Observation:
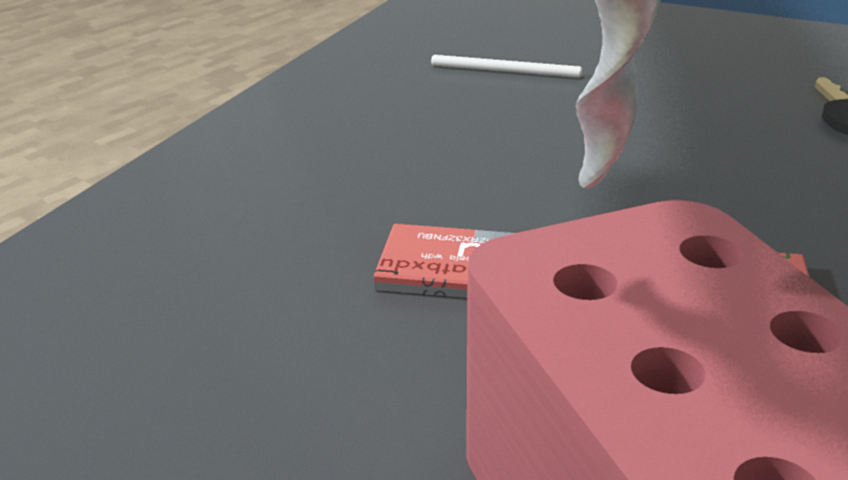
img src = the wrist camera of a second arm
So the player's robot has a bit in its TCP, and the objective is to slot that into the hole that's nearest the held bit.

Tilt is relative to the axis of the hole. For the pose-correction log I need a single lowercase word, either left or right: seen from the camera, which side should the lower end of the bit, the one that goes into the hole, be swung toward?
right
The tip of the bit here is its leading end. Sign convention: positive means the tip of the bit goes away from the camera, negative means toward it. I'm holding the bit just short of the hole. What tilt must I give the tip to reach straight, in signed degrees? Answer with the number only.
-21
